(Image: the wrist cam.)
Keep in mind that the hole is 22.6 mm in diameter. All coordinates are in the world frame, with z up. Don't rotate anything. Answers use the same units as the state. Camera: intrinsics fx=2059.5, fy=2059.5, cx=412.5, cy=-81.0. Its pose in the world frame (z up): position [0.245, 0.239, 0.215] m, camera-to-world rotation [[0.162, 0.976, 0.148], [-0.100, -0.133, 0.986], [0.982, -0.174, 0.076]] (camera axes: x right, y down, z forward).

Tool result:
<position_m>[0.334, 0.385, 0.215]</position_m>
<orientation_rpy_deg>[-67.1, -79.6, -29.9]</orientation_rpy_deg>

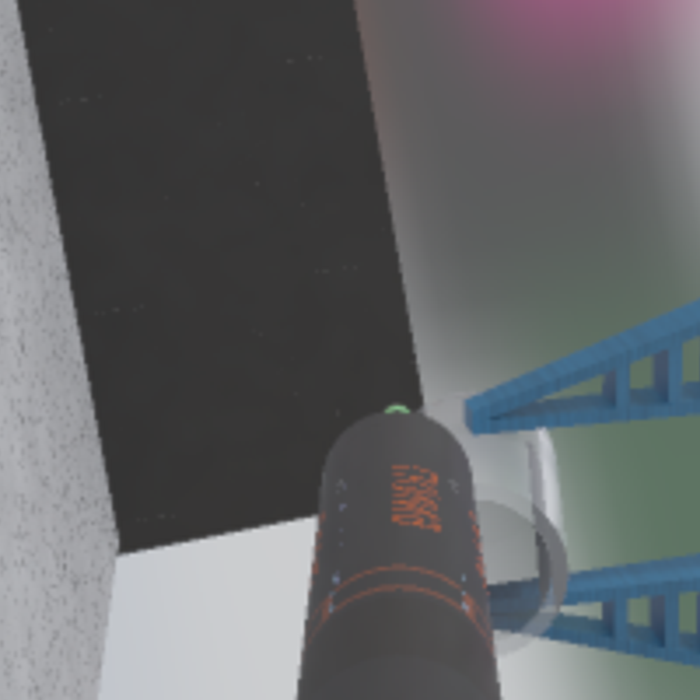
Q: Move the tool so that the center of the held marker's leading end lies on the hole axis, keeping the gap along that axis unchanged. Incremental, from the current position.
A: [0.034, -0.001, 0.005]
